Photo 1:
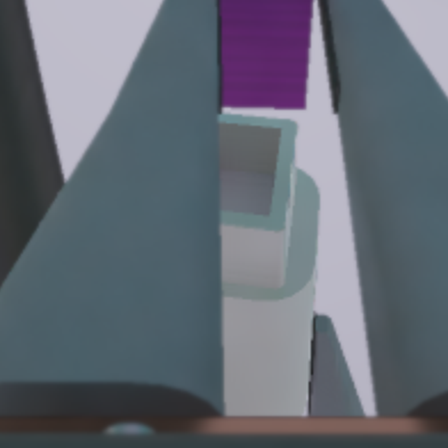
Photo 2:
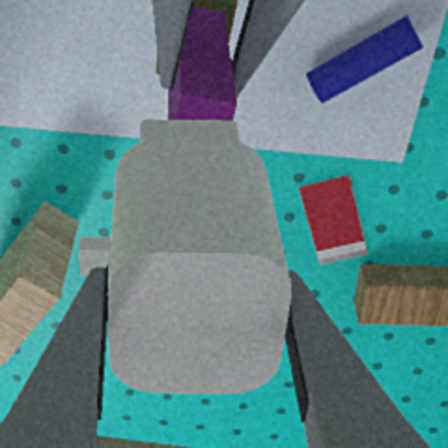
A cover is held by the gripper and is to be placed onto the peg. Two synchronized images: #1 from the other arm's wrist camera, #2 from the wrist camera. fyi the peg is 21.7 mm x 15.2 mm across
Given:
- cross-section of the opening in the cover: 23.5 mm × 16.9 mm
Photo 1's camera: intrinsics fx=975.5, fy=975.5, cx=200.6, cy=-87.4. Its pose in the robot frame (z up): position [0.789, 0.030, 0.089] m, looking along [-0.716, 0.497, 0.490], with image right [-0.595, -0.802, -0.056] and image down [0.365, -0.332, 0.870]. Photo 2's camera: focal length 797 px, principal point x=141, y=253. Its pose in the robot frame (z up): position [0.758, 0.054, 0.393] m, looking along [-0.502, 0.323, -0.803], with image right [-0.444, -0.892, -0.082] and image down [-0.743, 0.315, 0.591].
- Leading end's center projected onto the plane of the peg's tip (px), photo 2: x=185, y=129
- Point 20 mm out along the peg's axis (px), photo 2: x=203, y=174
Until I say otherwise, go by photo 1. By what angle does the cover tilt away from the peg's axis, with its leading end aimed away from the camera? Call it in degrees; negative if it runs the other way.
0.0
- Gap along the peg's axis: 22.7 mm
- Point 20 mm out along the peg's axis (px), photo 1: x=256, y=151
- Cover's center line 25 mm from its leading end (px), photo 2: x=190, y=232
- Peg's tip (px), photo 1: x=260, y=68
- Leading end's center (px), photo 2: x=186, y=173
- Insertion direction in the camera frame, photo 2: [0.03, -0.60, 0.80]
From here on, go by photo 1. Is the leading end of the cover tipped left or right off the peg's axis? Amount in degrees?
Left, 1.4°
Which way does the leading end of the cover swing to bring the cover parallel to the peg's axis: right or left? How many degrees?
Right, 1.4°
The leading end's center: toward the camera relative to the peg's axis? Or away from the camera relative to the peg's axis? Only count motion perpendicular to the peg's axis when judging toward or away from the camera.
Toward
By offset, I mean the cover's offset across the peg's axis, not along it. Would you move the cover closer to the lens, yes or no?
No
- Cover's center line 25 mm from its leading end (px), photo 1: x=232, y=255
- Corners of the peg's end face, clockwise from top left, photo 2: x=180, y=95, x=237, y=103, x=220, y=173, x=167, y=165
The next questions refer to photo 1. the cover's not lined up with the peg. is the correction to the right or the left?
to the right
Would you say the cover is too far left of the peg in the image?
Yes
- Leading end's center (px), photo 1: x=232, y=165
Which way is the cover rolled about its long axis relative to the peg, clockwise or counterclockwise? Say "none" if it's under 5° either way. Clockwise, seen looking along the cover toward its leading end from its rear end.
Counterclockwise
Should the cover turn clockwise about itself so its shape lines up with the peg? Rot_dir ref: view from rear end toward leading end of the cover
Yes
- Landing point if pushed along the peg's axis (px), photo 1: x=234, y=72
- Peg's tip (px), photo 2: x=201, y=135
